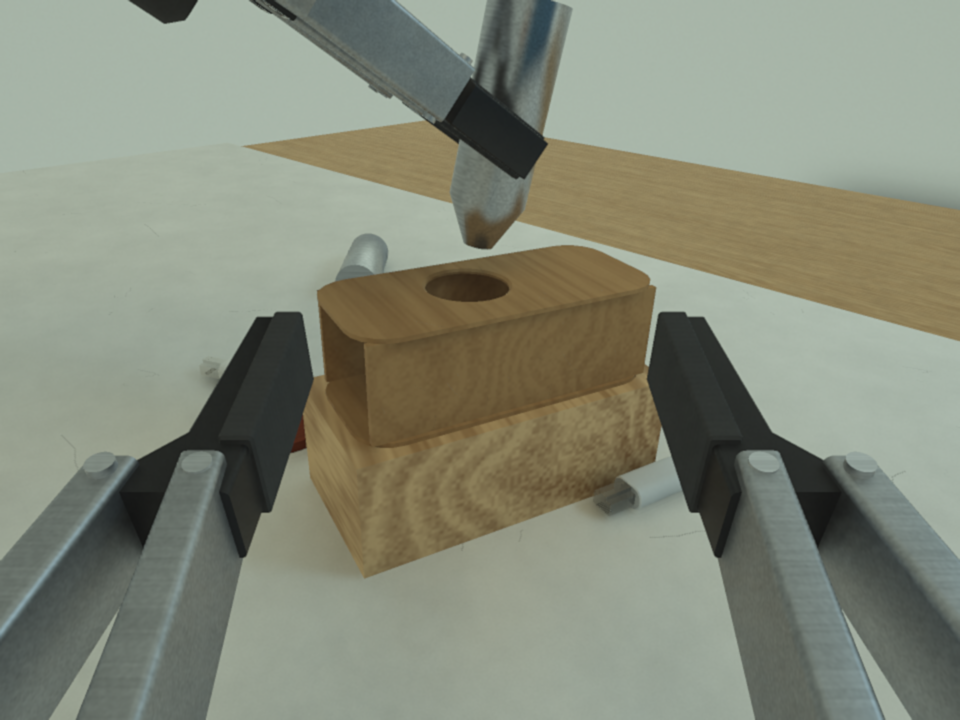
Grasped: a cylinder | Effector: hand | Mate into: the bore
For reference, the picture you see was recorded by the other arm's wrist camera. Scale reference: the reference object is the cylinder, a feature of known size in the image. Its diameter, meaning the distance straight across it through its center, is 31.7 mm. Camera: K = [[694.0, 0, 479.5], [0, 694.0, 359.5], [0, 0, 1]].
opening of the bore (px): (467, 284)
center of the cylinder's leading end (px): (477, 244)
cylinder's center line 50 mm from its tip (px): (504, 122)
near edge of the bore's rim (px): (466, 300)
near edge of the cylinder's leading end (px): (478, 248)
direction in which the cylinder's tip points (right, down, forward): [-0.21, 0.89, 0.39]
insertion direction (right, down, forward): [-0.03, 0.88, 0.46]
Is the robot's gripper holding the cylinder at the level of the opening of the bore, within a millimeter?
no
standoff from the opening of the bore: 14.7 mm
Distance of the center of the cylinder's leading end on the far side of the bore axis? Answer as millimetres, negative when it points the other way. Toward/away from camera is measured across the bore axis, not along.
8.1
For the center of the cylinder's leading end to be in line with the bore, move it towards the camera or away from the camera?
towards
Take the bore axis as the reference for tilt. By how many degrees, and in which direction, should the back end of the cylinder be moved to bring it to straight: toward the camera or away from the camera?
4°, toward the camera
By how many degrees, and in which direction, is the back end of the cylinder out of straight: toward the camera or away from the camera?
4°, away from the camera
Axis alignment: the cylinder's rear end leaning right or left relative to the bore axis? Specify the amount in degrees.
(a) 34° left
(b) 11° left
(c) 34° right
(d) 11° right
d
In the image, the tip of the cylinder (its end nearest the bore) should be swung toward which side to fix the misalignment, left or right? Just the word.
right
